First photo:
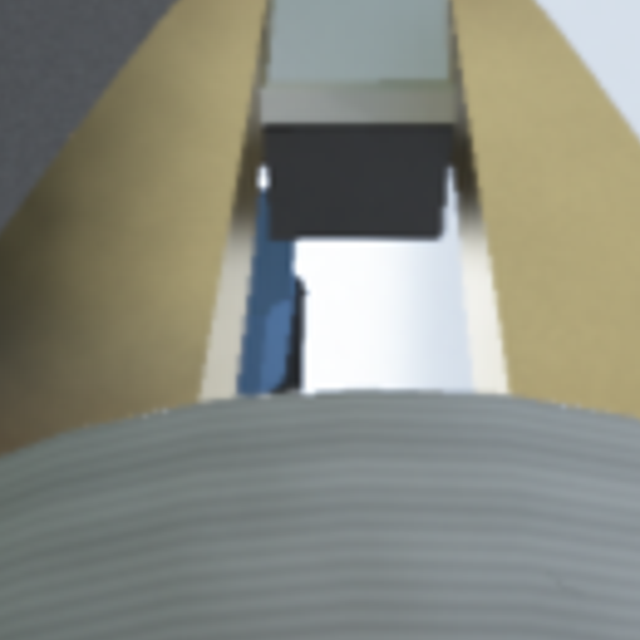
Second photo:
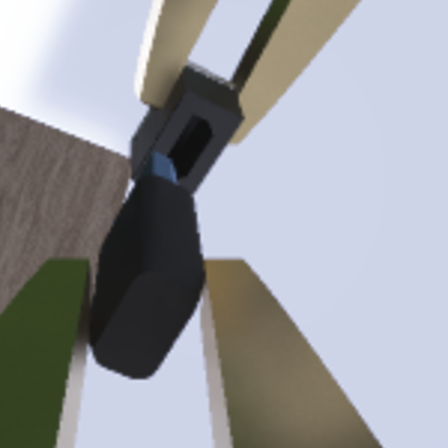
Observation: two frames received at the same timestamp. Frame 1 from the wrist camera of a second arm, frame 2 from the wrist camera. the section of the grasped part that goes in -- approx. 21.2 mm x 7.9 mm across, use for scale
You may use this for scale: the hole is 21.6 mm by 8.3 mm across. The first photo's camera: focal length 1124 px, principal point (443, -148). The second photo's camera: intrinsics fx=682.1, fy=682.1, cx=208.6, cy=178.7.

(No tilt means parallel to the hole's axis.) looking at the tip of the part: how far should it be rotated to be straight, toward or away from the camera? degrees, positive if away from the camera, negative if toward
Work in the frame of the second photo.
-10°
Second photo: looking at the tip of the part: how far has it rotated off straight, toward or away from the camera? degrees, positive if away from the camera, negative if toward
+10°
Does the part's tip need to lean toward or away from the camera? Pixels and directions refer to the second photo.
It needs to lean toward the camera.
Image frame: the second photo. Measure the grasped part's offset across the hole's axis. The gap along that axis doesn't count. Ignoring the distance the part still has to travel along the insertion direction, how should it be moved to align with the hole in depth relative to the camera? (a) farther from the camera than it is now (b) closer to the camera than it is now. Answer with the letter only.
a
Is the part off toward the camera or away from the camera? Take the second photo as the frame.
toward the camera
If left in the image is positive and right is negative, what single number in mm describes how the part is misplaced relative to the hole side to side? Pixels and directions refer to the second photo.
+11.2 mm
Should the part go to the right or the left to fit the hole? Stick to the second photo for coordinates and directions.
It should go to the right.
